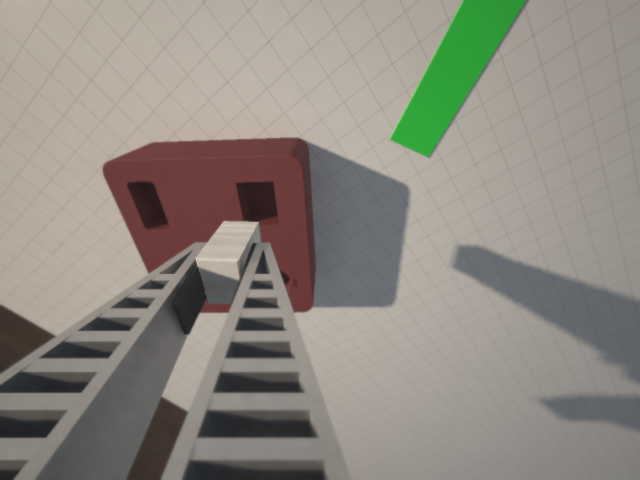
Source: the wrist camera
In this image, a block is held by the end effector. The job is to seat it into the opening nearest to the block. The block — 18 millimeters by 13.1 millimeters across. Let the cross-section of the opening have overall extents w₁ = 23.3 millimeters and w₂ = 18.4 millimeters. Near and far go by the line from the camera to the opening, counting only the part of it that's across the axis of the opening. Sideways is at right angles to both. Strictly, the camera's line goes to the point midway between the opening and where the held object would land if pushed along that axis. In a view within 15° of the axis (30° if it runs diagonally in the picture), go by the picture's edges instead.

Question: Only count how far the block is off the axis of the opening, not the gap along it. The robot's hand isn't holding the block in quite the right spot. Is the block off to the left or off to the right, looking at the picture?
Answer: It's off to the right.
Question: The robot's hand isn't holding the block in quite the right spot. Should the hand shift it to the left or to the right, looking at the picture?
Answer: It should shift it to the left.
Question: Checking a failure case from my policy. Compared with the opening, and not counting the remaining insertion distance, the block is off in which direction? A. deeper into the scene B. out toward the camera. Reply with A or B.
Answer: B
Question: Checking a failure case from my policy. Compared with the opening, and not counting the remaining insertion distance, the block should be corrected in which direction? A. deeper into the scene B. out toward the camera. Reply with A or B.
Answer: A
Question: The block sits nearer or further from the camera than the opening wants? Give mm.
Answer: Nearer, 2 mm.
